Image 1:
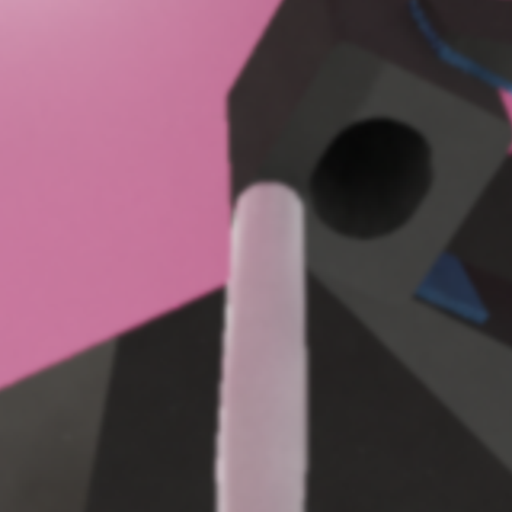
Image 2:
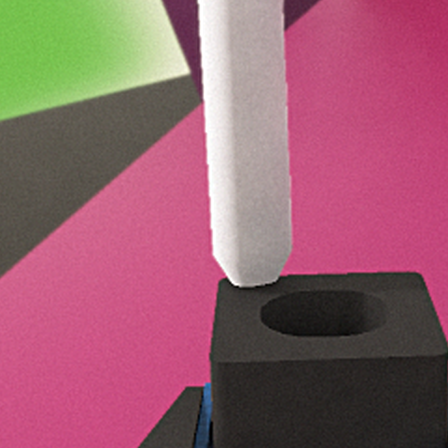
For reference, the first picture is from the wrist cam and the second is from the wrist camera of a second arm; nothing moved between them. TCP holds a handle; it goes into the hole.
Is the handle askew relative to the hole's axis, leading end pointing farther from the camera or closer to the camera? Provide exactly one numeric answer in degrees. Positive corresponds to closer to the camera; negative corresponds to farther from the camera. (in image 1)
-1

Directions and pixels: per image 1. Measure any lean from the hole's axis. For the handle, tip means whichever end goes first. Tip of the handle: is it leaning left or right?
Right.

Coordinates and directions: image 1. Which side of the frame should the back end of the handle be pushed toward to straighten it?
Right

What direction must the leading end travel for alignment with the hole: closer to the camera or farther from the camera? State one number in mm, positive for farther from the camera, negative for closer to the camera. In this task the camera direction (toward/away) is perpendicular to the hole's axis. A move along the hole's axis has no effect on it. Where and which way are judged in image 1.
-1.5

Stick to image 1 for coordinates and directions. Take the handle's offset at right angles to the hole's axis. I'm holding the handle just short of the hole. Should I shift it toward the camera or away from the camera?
I should shift it toward the camera.

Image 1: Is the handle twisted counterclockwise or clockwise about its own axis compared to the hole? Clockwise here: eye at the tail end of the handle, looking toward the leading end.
Counterclockwise
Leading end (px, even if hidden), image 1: (267, 208)
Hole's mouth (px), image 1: (371, 179)
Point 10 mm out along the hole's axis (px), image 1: (379, 216)
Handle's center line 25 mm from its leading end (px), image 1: (265, 309)
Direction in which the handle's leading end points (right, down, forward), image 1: [0.04, -0.46, 0.89]
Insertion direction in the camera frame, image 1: [-0.01, -0.46, 0.89]
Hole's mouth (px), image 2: (325, 312)
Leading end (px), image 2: (254, 279)
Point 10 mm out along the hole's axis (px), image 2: (323, 238)
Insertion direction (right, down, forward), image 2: [0.02, 0.96, 0.26]
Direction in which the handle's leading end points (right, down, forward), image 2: [0.03, 0.98, 0.22]
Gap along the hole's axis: 0.8 mm
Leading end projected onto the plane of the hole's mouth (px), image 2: (255, 285)
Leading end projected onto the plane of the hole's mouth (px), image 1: (267, 205)
